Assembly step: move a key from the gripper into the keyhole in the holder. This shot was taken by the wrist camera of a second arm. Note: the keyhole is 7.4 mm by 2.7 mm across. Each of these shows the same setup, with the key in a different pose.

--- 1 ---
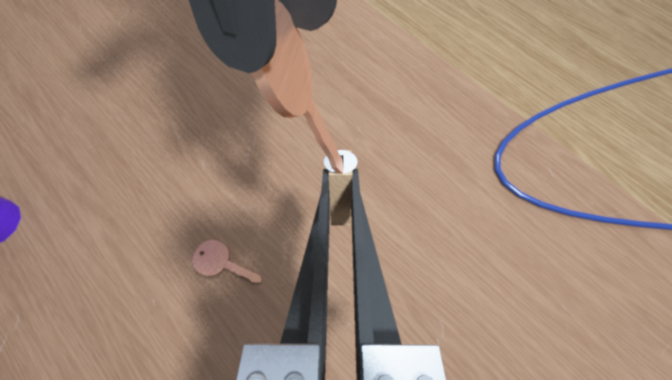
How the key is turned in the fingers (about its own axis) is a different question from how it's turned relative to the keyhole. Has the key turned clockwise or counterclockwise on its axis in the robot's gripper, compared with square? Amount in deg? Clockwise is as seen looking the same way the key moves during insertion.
Counterclockwise, 15.3 degrees
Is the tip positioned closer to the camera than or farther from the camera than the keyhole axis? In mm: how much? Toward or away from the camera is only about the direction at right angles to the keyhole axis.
Closer, 6.0 mm
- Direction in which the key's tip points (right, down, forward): [0.34, 0.58, 0.74]
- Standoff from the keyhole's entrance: 0.6 mm

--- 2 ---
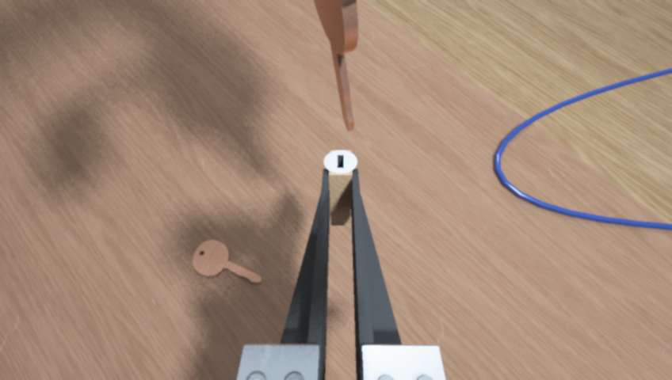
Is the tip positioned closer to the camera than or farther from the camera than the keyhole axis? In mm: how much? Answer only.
Closer, 0.1 mm
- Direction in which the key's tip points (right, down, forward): [0.14, 0.52, 0.84]
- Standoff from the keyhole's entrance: 15.8 mm

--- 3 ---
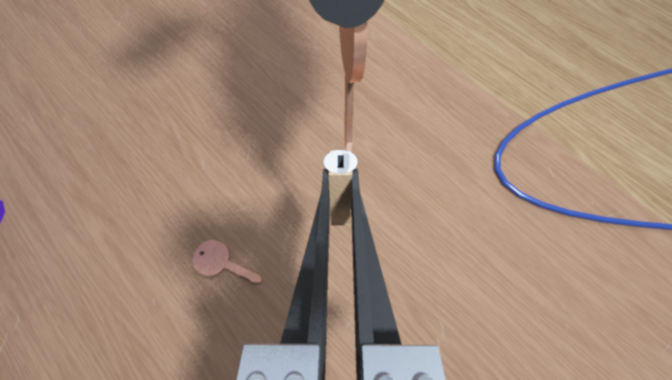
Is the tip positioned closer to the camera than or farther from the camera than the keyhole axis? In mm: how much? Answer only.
Farther, 4.4 mm
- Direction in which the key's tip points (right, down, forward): [0.01, 0.62, 0.79]
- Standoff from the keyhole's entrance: 2.7 mm

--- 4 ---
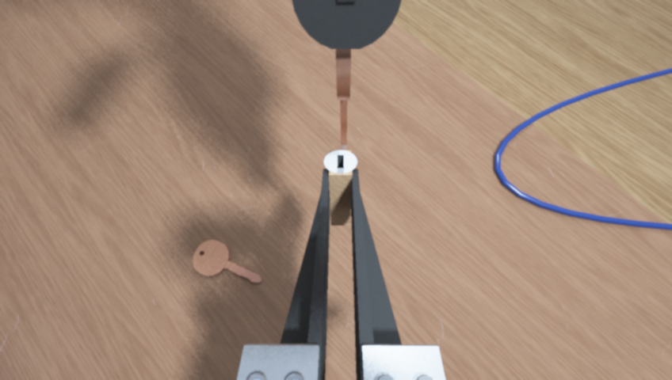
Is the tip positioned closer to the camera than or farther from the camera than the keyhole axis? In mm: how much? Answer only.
Farther, 0.1 mm
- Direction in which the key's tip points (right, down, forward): [0.02, 0.44, 0.90]
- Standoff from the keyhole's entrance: 7.1 mm

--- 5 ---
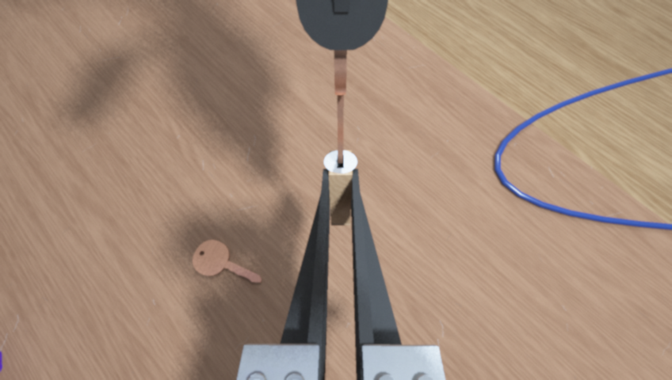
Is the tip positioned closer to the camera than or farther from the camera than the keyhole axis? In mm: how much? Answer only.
0.0 mm
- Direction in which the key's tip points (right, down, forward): [0.01, 0.65, 0.76]
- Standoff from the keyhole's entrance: 0.2 mm
